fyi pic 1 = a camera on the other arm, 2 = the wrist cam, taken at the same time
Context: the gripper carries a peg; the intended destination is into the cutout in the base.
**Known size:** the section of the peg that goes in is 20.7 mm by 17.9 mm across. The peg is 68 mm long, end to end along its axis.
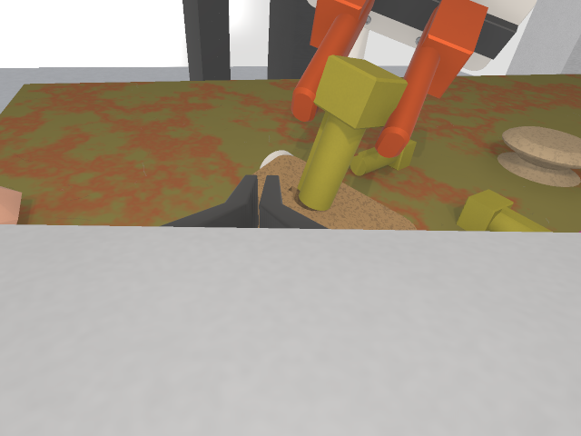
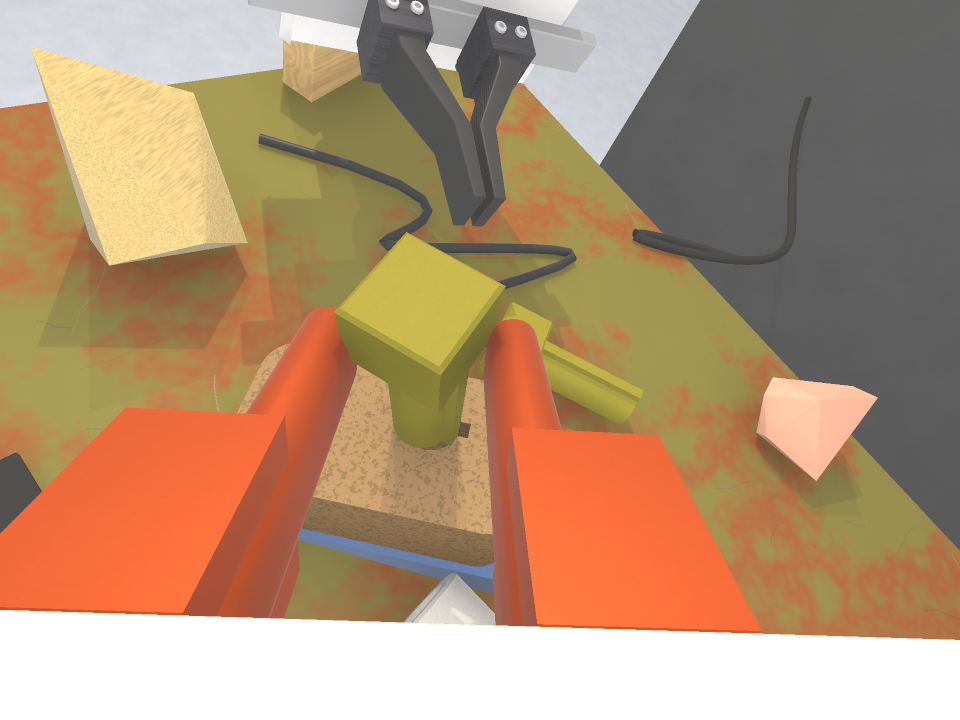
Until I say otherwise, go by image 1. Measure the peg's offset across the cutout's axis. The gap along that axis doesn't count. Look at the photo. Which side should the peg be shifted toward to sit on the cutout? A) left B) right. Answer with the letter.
A
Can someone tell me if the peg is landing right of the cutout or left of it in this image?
It's landing right of it.
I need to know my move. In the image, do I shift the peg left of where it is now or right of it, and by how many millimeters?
Left of it, 2.9 mm
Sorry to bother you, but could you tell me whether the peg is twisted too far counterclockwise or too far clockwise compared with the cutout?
Clockwise
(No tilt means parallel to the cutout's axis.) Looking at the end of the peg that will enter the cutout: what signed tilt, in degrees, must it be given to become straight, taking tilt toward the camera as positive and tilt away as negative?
-6°
